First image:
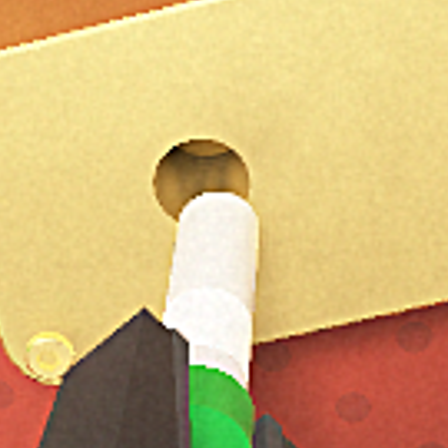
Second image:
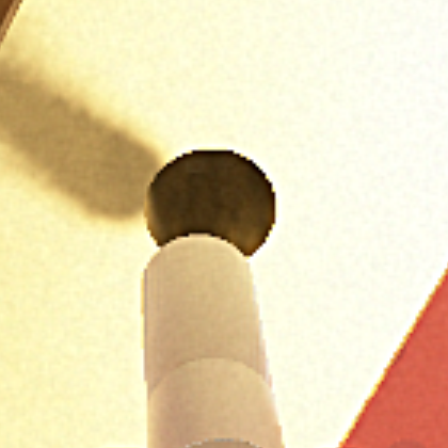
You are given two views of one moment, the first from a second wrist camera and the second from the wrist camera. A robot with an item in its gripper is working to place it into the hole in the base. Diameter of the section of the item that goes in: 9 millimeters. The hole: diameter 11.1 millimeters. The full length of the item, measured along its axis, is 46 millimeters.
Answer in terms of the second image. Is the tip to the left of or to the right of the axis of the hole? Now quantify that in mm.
Left, 2 mm
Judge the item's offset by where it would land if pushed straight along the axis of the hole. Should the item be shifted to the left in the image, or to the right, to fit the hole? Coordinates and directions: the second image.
It should be shifted to the right.
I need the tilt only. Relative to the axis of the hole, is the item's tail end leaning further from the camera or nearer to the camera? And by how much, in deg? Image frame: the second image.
Nearer, 2 degrees
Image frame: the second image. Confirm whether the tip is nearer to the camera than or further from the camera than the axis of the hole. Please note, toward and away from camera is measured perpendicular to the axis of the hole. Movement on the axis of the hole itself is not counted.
Further
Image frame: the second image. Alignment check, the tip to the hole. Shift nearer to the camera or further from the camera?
Nearer
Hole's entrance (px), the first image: (201,183)
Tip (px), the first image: (218,225)
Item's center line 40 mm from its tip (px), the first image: (196,418)
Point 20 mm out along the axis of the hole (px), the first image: (197,262)
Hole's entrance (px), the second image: (210,209)
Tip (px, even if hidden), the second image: (197,282)
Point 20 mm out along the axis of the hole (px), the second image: (222,320)
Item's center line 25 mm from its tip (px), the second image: (214,434)
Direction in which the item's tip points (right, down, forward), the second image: [-0.06, -0.36, 0.93]
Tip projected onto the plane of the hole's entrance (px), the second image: (192,226)
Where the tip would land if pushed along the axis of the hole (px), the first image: (220,184)
